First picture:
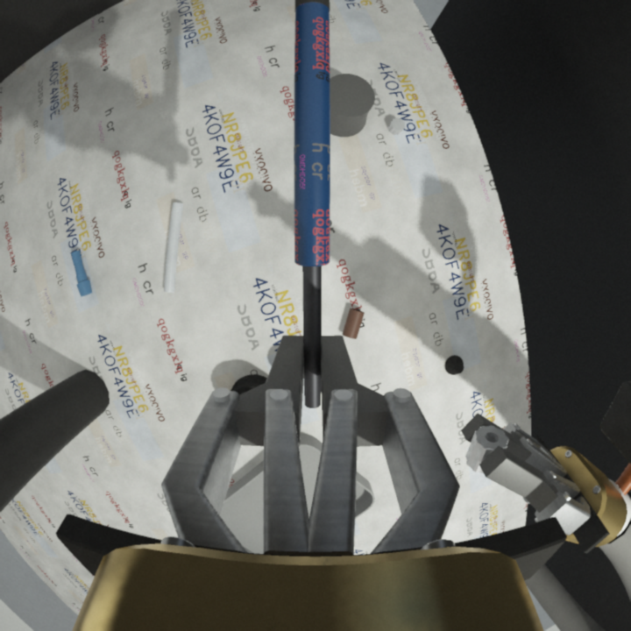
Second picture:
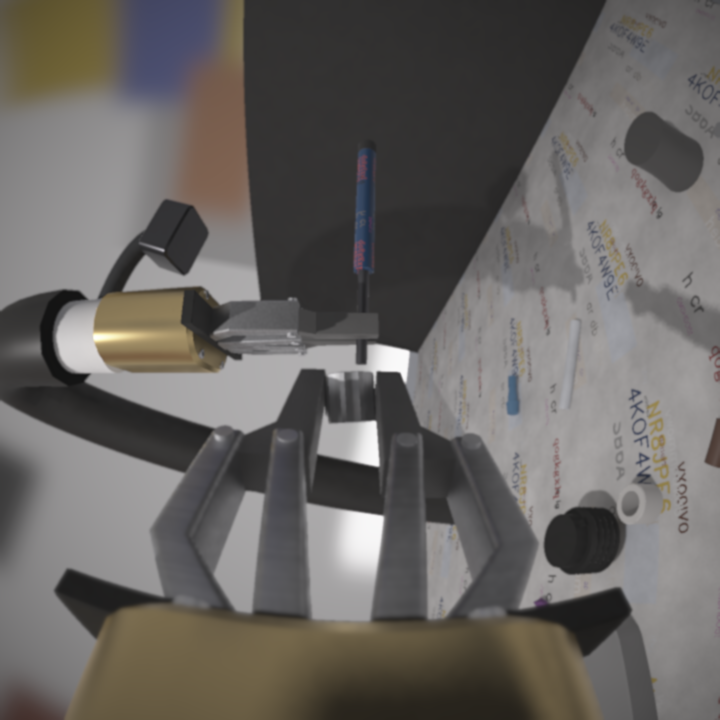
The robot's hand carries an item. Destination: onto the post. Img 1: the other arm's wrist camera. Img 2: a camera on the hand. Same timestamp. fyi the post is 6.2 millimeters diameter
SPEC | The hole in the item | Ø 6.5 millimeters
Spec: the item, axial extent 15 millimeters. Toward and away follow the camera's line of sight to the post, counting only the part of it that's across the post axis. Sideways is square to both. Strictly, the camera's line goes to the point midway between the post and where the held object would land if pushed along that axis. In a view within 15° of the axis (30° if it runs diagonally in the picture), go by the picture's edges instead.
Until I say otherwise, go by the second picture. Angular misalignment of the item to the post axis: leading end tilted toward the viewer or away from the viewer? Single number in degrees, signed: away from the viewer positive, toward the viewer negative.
0
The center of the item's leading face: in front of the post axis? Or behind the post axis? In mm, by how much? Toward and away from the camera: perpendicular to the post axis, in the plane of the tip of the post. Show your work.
The second picture: leading end at (348, 374), post at (361, 364)
The first picture: leading end at (492, 437), post at (312, 403)
Let g be the gap along the axis, d the offset away from the second picture's camera, and s the offset to the right in the second picture
s ≈ -4.9 mm
In the second picture it looks 3.6 mm out along the axis: 0.98 g + 0.17 d = 3.6
In the first picture it looks 76.9 mm across the axis (right is positive): -1.0 d + 0.04 s = 76.9
Solving: g = 17.0 mm, d = -77.1 mm
Answer: 77.1 mm in front
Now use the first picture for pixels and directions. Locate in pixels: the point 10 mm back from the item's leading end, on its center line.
(485, 453)
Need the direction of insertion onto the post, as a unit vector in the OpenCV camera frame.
[0.00, -0.95, -0.32]
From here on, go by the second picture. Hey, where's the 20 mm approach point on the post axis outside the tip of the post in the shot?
(360, 401)
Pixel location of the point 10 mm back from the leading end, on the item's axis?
(350, 405)
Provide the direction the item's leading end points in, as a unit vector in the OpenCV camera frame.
[-0.06, -0.98, 0.18]
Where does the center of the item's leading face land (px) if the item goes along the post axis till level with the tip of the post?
(350, 322)
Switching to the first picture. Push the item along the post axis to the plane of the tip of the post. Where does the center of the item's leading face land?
(502, 404)
